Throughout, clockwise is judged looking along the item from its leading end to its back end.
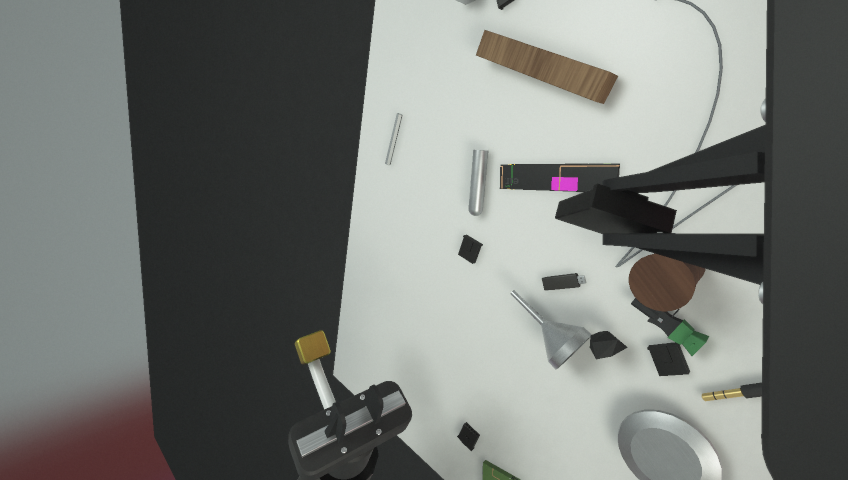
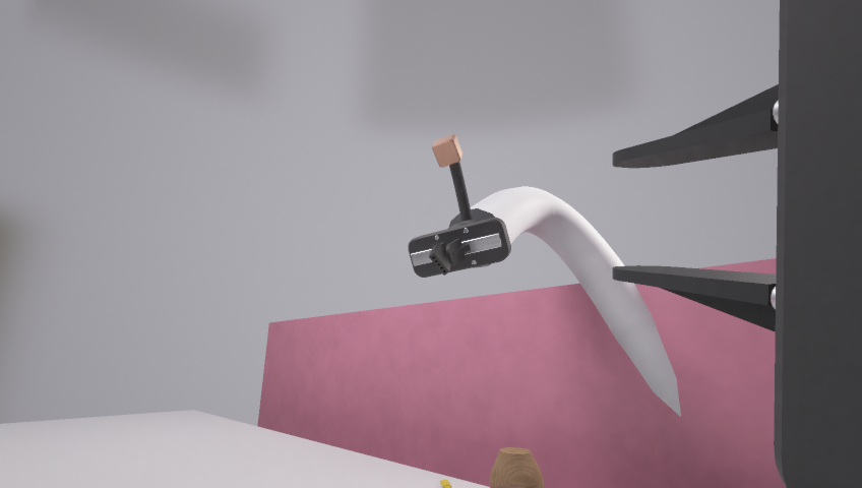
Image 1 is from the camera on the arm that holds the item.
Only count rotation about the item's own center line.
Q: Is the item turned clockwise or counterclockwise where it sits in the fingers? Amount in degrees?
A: Counterclockwise, 18°
